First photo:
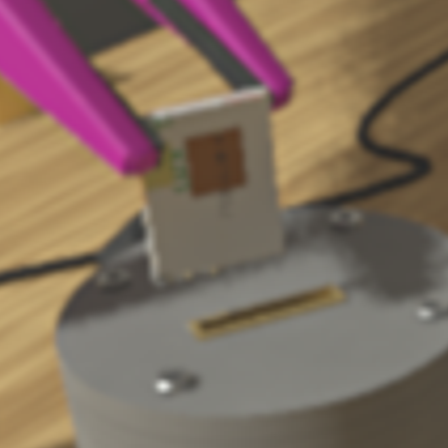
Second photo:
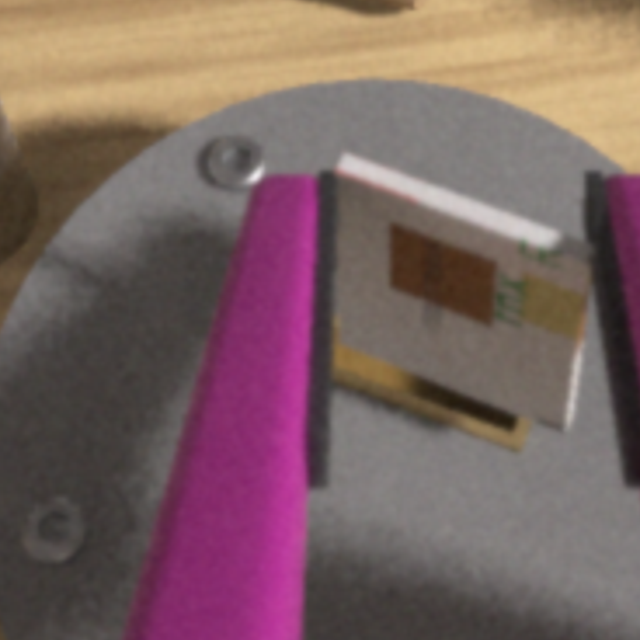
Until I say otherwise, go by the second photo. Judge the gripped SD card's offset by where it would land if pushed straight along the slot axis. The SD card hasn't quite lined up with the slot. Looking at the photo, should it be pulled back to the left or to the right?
It should be pulled back to the left.
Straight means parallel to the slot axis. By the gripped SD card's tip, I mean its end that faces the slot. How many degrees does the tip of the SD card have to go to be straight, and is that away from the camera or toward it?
5°, away from the camera
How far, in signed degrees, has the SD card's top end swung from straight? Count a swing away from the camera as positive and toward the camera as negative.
+5°
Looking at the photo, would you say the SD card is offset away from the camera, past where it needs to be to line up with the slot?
No
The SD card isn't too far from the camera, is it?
No, it isn't.
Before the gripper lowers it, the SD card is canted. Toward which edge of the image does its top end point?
Right
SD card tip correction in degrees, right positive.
2
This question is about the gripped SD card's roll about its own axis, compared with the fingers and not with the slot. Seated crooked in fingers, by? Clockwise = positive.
+23°
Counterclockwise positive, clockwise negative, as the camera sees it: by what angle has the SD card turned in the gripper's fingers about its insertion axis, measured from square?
-23°
